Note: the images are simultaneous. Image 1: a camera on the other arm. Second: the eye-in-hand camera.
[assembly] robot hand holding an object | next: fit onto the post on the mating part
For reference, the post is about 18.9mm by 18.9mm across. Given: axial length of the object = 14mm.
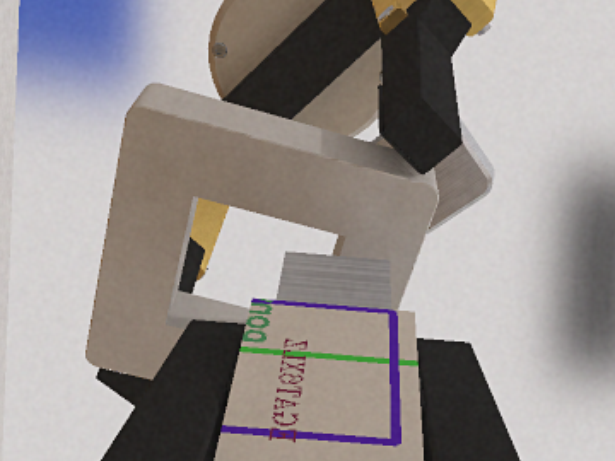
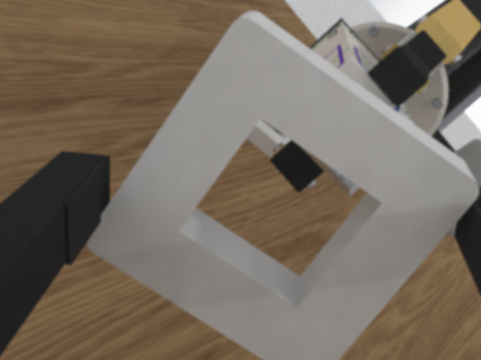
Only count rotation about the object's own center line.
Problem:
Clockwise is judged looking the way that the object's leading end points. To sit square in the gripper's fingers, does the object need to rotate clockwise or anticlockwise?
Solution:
anticlockwise
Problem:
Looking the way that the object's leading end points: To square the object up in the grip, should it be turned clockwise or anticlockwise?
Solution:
anticlockwise
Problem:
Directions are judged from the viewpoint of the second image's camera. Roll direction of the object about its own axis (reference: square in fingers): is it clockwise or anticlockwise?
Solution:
clockwise
